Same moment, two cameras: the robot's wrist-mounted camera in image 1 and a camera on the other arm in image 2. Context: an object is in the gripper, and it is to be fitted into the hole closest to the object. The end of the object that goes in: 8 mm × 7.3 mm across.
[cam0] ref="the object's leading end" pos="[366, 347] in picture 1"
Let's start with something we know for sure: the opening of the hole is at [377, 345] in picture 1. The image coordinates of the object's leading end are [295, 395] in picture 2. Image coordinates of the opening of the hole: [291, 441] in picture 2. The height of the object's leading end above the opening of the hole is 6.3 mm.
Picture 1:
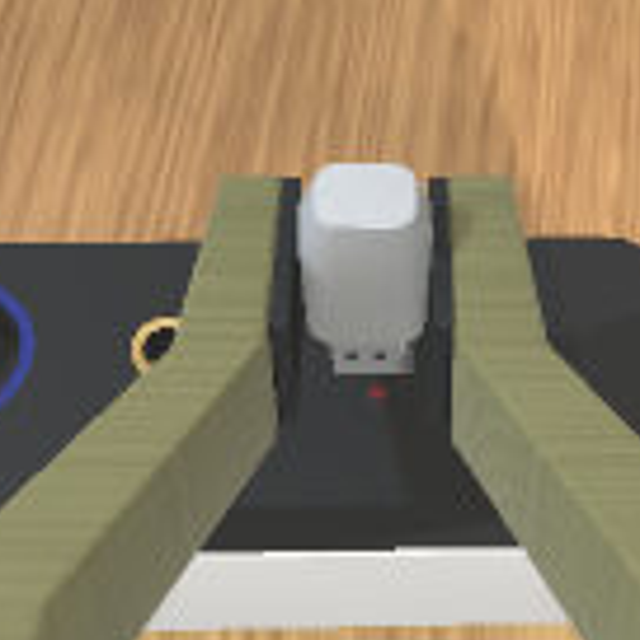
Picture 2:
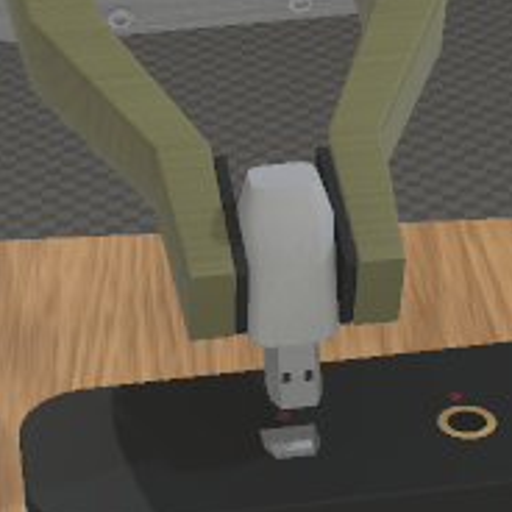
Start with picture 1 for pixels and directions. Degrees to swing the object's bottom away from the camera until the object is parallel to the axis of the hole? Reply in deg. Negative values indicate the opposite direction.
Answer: 0

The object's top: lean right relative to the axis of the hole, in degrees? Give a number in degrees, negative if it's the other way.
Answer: 1

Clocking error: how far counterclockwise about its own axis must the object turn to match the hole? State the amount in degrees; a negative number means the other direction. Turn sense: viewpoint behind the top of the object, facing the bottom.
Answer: 1

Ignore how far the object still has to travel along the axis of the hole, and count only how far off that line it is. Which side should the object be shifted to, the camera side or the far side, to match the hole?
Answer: The far side, 3.0 mm.

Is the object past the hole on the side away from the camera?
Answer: No

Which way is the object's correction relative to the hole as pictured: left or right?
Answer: Right

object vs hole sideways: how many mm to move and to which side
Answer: 1.4 mm, right
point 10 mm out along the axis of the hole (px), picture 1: [376, 313]
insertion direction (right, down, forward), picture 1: [-0.02, 0.44, 0.90]
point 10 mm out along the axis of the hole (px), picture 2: [289, 386]
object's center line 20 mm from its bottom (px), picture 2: [289, 283]
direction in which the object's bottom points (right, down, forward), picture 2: [0.09, 0.93, 0.36]
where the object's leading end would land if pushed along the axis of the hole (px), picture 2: [296, 429]
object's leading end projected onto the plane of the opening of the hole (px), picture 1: [367, 366]

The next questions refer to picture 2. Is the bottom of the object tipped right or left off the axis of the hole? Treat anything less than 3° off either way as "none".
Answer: none
